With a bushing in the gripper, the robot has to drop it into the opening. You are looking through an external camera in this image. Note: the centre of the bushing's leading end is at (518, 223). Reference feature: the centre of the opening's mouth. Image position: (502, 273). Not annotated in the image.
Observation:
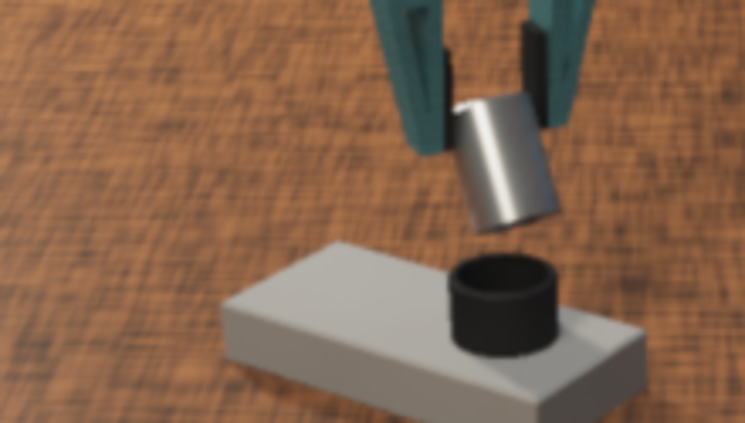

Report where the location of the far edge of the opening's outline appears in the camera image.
(501, 254)
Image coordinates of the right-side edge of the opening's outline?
(548, 271)
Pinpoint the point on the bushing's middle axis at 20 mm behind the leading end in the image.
(487, 113)
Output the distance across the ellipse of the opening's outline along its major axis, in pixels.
93 px
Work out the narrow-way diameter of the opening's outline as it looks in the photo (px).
39 px
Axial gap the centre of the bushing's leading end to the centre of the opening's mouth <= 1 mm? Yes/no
No
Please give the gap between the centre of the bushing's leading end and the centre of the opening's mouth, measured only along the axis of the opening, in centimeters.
0.9 cm
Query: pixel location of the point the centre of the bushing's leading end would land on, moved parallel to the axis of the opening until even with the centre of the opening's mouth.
(520, 271)
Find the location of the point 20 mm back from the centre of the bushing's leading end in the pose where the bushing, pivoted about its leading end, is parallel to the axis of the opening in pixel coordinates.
(514, 115)
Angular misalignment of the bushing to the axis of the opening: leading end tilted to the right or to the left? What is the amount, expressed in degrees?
Right, 13 deg
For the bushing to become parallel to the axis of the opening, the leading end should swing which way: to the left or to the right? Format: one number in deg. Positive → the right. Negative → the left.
-13
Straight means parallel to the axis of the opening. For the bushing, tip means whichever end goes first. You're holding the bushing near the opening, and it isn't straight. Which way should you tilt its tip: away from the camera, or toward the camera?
away
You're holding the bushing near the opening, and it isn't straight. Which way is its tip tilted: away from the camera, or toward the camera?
toward
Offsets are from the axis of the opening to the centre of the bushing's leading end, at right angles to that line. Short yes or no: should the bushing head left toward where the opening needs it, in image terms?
Yes
